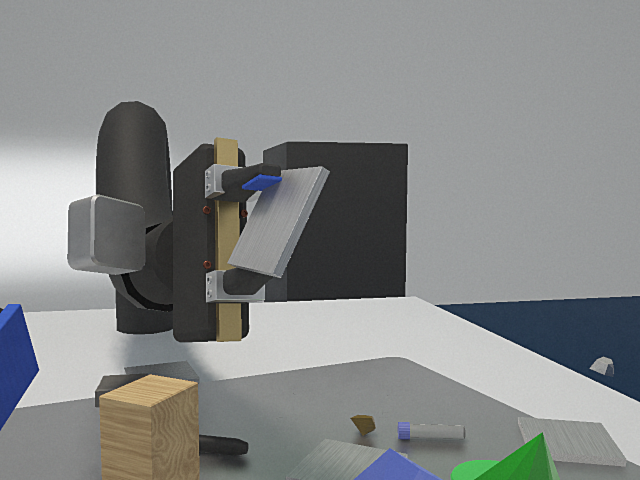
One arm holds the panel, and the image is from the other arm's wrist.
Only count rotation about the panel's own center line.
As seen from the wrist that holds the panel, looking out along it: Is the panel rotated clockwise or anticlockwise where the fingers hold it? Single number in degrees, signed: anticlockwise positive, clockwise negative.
23
